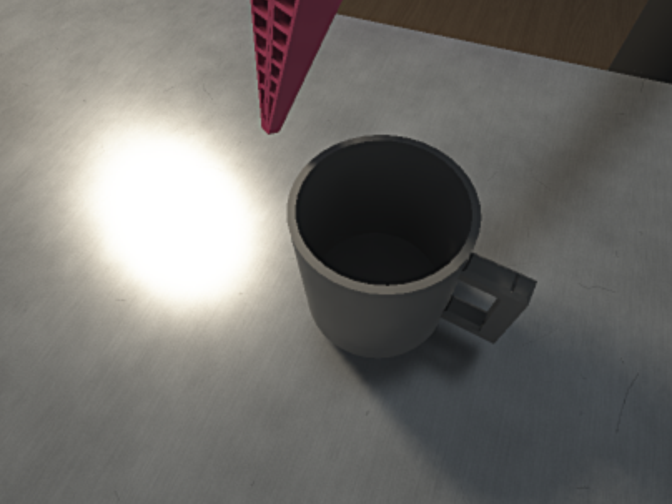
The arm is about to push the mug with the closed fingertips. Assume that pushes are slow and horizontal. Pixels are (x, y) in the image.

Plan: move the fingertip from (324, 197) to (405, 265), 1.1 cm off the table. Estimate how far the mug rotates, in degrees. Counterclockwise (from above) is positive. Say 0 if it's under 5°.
-28
